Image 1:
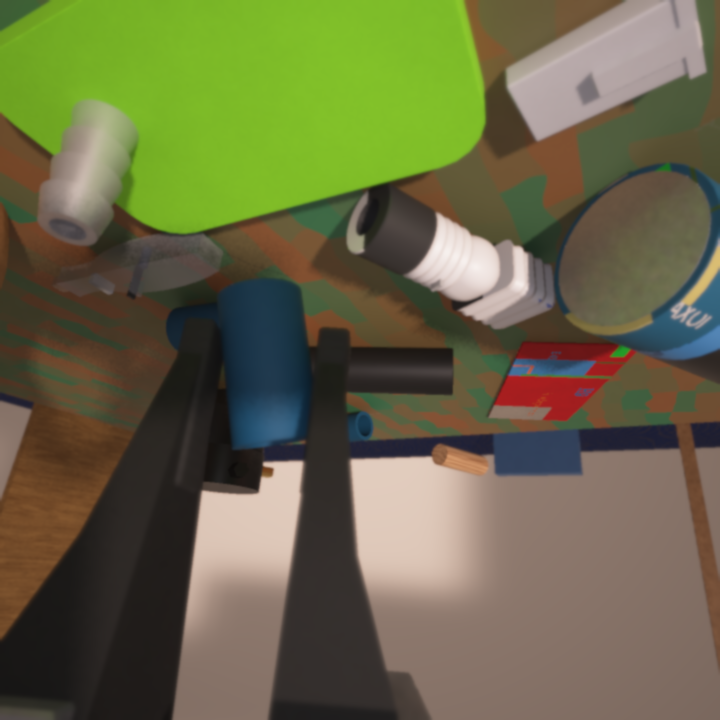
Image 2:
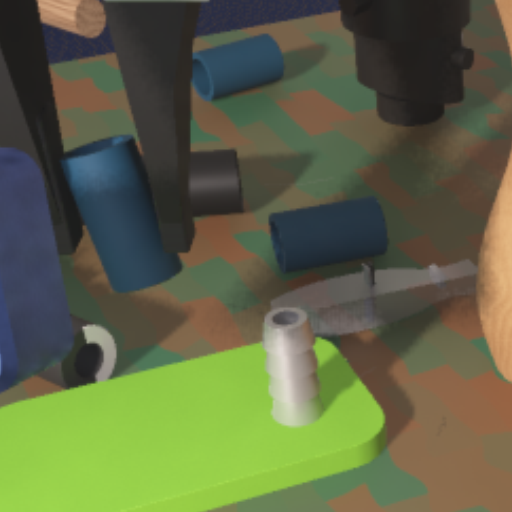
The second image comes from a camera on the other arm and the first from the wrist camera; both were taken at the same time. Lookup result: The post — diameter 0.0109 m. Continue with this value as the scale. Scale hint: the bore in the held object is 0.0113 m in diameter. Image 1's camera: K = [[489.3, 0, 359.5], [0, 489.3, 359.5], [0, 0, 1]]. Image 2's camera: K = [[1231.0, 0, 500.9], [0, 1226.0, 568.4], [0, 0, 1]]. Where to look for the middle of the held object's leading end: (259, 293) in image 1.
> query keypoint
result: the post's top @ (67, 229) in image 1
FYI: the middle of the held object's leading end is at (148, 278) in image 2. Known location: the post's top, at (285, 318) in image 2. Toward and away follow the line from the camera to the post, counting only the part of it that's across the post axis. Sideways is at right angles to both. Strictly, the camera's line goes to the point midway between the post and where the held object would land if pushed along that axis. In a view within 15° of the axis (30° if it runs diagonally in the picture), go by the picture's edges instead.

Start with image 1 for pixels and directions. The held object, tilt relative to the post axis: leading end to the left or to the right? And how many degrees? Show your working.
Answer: Leading end at (259, 293)
20 mm back along its center line: (272, 402)
If it were straight, that would be at (241, 398)
The difference has a component of 33.0 px to the right
At about 5.85 px/mm, that's 33.0 / 5.85 = 5.6 mm
Its tail end leans asin(5.6 / 20) = 16° that way, so its leading end points to the left
Final answer: 16 degrees left

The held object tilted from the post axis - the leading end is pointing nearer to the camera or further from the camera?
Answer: nearer

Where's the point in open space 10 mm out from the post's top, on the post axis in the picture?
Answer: (48, 283)

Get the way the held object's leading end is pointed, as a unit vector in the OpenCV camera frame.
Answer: [-0.15, -0.97, 0.20]

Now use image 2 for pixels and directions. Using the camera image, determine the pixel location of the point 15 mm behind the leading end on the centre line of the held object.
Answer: (119, 207)

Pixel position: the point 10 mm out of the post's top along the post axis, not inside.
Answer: (279, 272)

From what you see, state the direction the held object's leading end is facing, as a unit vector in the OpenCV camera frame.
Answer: [0.23, 0.83, 0.51]

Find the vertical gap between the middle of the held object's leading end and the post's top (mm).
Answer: 2.2

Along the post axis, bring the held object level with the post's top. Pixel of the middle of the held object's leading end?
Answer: (150, 288)

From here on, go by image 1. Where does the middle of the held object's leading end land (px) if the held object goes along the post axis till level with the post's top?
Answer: (261, 283)

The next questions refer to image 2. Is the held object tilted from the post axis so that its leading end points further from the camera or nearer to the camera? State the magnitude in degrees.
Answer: 13 degrees nearer

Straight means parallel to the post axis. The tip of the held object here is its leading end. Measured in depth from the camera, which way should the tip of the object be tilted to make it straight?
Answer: Away from the camera
